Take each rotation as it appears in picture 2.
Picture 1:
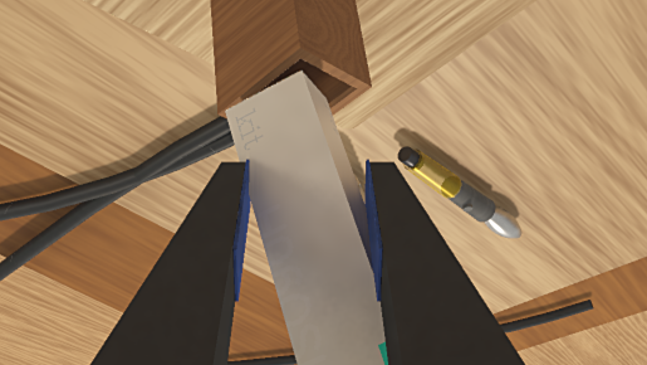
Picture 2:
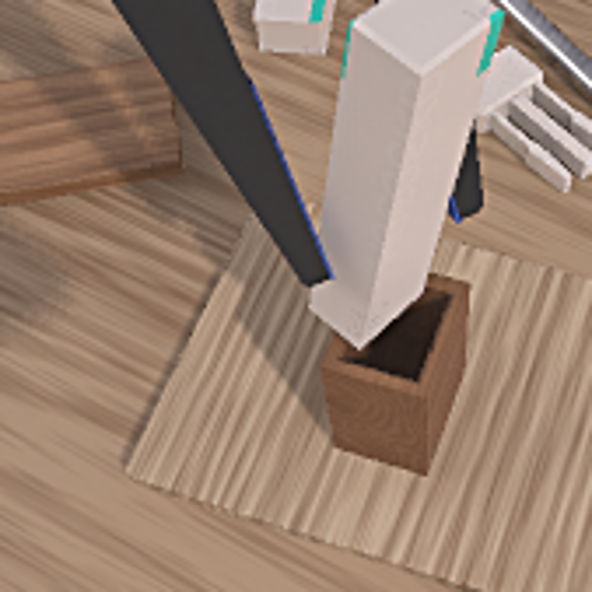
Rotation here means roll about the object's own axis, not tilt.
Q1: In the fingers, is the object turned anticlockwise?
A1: Yes
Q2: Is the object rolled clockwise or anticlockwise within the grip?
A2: Anticlockwise
